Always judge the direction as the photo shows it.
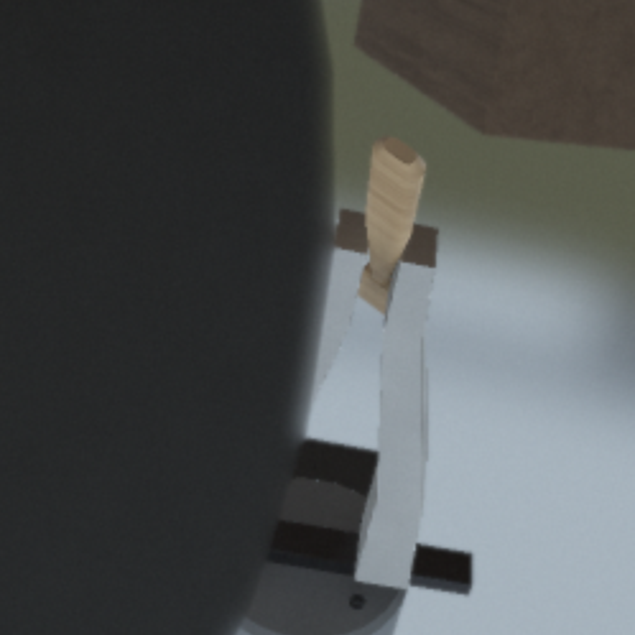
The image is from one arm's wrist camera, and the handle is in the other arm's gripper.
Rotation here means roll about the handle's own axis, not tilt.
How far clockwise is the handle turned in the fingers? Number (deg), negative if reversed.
27
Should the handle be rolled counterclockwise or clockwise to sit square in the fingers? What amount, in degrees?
Counterclockwise, 27 degrees
